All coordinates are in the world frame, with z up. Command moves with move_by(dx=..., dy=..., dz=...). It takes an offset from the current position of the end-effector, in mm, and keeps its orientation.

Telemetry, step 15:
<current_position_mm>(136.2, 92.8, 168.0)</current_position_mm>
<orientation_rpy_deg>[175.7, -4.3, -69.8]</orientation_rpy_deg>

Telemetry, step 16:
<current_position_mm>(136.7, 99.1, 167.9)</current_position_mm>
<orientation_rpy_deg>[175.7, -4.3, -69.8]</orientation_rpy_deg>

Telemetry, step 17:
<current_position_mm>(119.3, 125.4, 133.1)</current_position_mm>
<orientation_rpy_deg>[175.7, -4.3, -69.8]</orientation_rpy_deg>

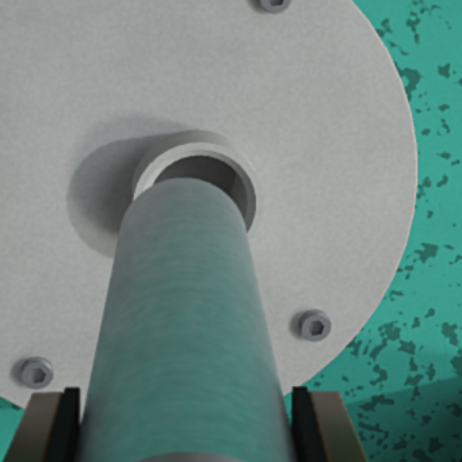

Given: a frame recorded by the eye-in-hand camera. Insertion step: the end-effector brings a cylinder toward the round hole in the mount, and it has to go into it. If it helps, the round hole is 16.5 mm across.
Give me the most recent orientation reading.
[175.7, -4.3, -69.8]

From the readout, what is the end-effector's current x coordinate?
119.3

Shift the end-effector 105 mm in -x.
move_by(dx=-105.0, dy=0.0, dz=0.0)
